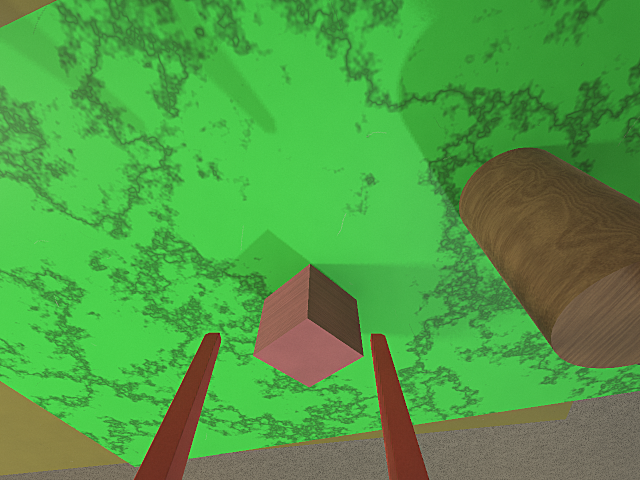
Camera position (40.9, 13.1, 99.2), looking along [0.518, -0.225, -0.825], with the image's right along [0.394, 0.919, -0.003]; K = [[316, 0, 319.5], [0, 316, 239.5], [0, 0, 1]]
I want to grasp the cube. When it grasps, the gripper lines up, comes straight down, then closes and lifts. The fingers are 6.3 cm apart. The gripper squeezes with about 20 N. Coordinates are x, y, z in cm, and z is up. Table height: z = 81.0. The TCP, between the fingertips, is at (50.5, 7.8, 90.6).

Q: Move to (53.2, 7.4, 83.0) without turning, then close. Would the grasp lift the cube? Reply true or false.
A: false
